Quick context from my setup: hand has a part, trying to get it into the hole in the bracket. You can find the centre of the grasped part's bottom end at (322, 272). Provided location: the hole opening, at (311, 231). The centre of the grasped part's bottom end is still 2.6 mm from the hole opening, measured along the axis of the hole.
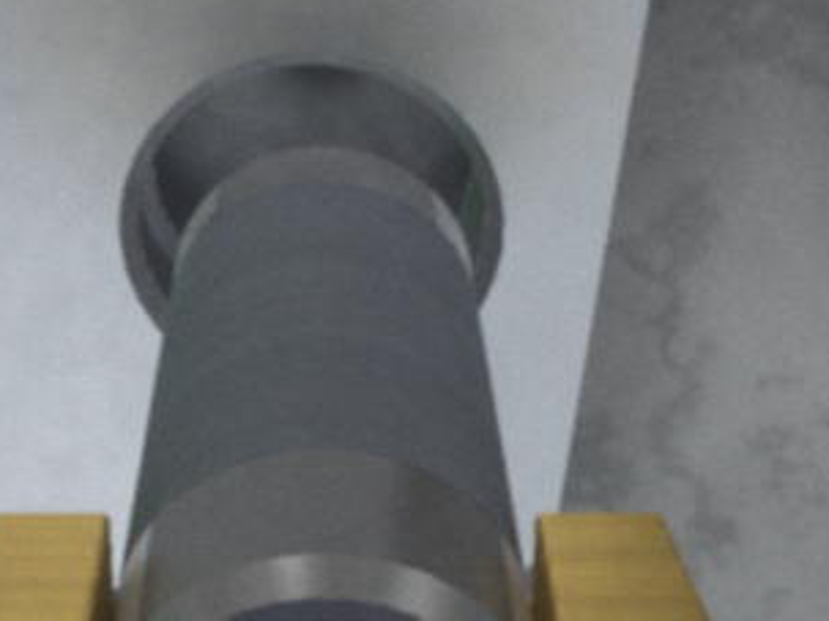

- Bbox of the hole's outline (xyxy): [137, 68, 486, 383]
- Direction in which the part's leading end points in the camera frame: [0.00, -0.31, 0.95]
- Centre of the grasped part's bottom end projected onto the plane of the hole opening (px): (322, 261)
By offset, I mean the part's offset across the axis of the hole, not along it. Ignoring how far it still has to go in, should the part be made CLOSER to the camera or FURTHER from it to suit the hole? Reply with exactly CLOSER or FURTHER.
CLOSER
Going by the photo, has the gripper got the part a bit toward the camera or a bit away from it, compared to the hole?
A bit away from the camera, 3.8 mm.
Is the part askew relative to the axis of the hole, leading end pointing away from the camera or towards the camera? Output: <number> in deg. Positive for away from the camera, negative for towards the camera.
0
